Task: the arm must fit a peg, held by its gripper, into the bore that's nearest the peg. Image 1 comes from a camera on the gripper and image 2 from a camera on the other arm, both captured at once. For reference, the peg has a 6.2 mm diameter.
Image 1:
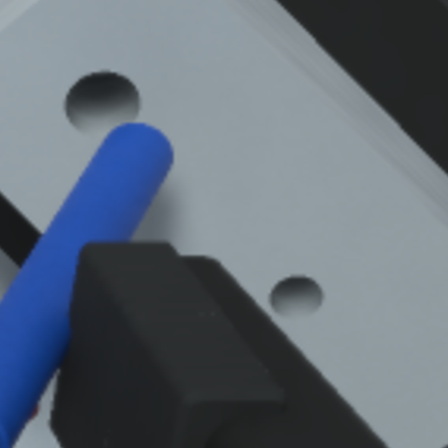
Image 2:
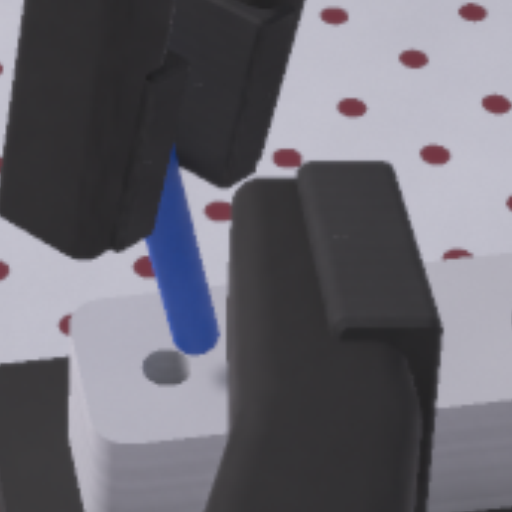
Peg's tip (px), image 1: (137, 153)
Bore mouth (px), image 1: (102, 104)
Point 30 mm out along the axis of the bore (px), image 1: (127, 249)
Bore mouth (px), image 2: (166, 367)
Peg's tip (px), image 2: (196, 336)
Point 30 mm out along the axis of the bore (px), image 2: (174, 202)
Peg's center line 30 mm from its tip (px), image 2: (162, 209)
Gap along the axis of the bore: 5 mm
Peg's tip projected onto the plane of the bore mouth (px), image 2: (194, 362)
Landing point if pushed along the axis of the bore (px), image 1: (133, 131)
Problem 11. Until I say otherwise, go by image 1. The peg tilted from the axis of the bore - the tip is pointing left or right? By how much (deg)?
Right, 15°
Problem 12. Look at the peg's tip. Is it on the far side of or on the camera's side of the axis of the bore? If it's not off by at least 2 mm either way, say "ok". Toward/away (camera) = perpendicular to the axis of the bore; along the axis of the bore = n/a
Far side
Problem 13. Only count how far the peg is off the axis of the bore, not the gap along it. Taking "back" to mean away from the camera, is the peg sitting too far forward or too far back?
too far back
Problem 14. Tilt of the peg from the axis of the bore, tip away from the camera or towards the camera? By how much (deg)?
Away, 5°
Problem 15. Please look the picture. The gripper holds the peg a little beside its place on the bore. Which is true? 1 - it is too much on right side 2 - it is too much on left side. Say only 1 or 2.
1
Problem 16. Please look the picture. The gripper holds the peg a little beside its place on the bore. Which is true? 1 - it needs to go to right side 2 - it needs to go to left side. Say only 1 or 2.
2
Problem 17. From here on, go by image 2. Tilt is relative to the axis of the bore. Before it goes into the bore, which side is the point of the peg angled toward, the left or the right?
It's angled toward the right.
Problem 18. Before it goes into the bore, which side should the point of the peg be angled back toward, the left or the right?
It should be angled back toward the left.
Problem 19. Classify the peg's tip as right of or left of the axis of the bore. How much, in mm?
Right, 4 mm
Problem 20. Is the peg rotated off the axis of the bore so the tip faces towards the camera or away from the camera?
Away
